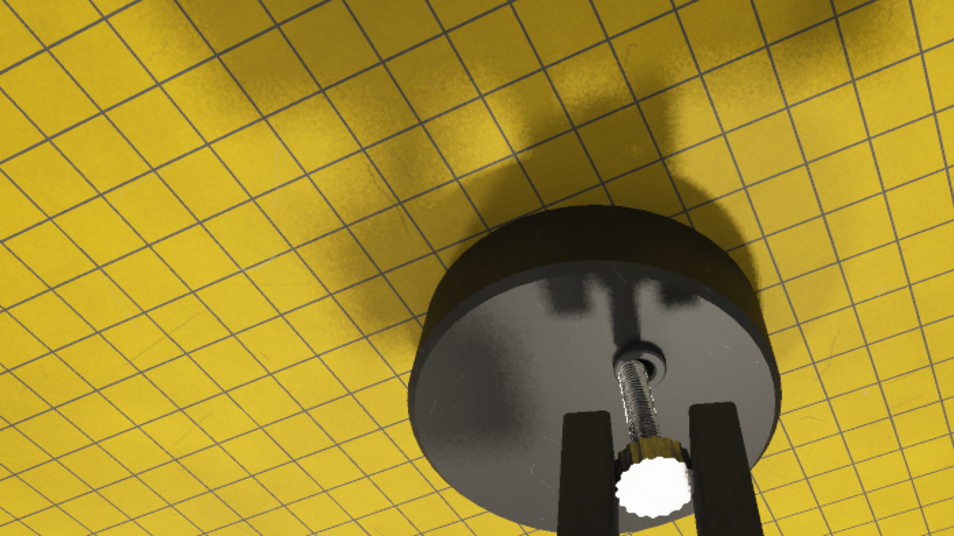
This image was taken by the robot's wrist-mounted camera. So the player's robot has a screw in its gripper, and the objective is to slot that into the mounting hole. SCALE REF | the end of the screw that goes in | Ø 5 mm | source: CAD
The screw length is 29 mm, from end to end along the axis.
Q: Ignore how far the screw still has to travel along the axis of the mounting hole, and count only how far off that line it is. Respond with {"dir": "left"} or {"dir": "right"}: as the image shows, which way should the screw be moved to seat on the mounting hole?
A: {"dir": "right"}
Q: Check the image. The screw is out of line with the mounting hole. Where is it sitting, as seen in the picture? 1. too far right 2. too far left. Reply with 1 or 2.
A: 2
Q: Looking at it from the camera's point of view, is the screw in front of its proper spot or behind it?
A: front
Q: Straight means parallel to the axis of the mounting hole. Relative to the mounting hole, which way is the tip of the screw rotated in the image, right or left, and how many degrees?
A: Left, 5 degrees
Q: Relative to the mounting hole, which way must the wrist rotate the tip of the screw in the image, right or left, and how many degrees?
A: Right, 5 degrees
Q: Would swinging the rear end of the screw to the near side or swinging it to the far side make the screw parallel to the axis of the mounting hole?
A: Far side
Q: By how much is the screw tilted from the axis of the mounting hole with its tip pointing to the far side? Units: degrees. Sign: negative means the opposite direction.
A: 5
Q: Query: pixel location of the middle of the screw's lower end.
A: [631, 371]
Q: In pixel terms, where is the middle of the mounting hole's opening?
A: [640, 371]
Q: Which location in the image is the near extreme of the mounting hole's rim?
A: [639, 360]
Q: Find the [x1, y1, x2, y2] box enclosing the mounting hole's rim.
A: [625, 360, 654, 382]
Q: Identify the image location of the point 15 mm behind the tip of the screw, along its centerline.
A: [643, 425]
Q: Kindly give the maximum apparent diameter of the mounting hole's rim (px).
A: 29
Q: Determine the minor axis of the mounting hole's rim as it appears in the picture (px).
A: 22
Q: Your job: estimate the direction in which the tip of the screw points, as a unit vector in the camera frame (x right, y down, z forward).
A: [-0.12, -0.52, 0.85]
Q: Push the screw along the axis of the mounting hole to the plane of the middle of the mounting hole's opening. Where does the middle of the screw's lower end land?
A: [631, 360]
